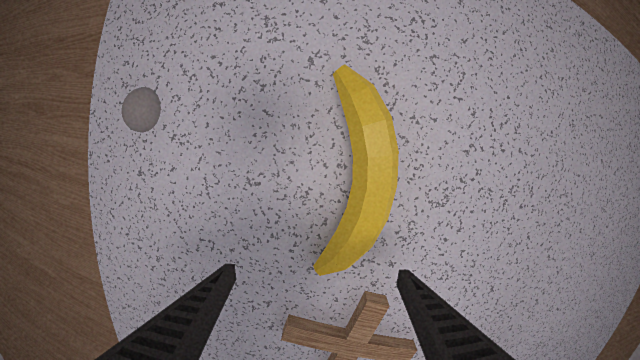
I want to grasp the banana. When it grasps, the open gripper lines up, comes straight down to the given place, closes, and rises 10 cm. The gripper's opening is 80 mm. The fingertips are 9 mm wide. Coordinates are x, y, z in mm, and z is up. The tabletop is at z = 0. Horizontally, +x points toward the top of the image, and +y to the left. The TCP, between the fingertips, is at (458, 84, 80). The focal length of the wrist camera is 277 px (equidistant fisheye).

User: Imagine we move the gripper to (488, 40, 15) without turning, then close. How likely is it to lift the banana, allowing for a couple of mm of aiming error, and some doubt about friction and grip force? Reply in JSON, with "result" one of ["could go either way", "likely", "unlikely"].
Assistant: {"result": "could go either way"}

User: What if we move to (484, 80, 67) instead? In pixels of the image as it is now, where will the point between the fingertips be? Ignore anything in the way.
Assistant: (325, 216)

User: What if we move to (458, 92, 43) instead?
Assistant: (305, 243)
